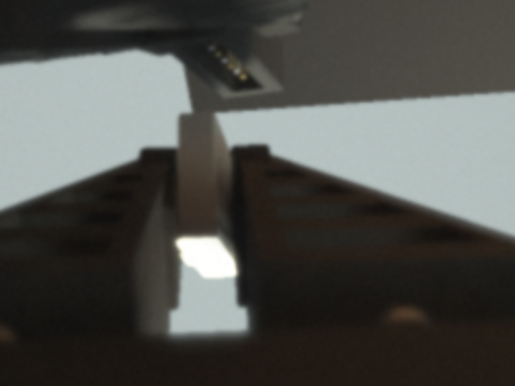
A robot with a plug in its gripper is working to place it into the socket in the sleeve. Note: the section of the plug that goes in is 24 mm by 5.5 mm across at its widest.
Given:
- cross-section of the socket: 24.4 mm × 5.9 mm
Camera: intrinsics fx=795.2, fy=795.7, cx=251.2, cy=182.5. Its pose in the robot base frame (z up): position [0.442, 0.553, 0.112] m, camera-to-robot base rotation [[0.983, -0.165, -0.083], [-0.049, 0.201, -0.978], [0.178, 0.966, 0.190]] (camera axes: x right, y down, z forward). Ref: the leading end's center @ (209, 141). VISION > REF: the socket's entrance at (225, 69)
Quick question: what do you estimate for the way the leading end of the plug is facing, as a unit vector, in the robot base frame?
[0.11, -0.49, -0.86]
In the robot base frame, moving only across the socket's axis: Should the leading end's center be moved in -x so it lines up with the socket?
no
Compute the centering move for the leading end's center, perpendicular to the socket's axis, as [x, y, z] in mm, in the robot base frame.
[3.5, 3.5, -1.0]
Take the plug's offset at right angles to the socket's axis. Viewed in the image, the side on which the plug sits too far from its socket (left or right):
Left
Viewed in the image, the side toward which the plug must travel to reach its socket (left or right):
Right
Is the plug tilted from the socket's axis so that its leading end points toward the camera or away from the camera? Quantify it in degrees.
away, 7°
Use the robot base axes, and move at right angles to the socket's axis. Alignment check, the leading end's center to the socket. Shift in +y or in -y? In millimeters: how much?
+y, 3.5 mm
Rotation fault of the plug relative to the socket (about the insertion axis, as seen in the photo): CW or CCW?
CW
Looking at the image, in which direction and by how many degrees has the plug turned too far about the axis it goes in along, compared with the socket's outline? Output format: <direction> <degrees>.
clockwise 11
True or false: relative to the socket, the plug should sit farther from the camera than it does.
False
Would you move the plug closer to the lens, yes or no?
Yes
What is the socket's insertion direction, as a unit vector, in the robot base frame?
[0.10, -0.38, -0.92]
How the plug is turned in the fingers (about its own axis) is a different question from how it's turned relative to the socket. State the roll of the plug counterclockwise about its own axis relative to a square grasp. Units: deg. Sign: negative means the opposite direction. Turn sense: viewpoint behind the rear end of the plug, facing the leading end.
+8
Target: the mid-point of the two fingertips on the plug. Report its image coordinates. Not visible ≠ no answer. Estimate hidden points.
(206, 192)
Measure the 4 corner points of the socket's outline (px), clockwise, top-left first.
(178, 46), (216, 40), (265, 88), (232, 93)
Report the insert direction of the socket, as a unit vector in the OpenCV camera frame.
[-0.04, -0.98, 0.19]
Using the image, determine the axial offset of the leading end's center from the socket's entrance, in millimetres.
10.4 mm
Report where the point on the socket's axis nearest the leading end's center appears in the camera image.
(228, 134)
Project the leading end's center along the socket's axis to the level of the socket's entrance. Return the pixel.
(207, 78)
